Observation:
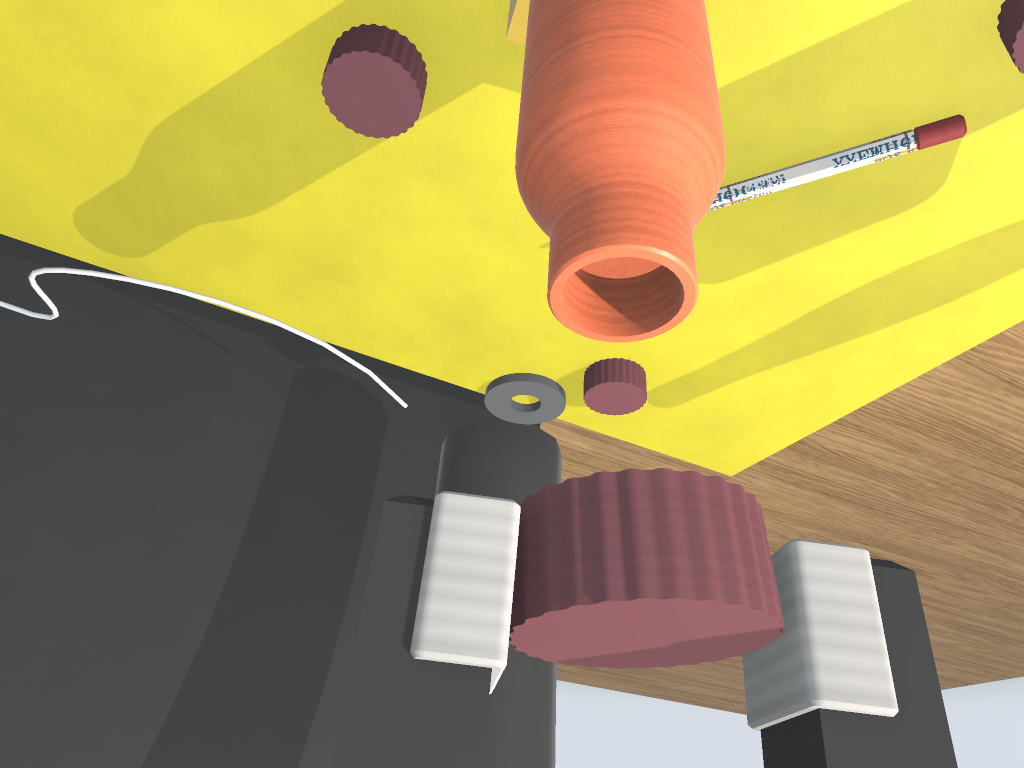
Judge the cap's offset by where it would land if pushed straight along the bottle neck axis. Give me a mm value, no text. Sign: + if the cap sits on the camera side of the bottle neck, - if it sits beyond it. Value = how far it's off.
9
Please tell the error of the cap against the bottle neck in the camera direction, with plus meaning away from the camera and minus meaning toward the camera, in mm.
-9 mm
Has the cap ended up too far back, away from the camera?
No
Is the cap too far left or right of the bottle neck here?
right
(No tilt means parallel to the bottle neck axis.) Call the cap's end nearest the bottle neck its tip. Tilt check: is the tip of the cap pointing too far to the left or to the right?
left
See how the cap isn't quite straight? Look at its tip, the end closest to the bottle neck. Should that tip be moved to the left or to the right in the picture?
Right
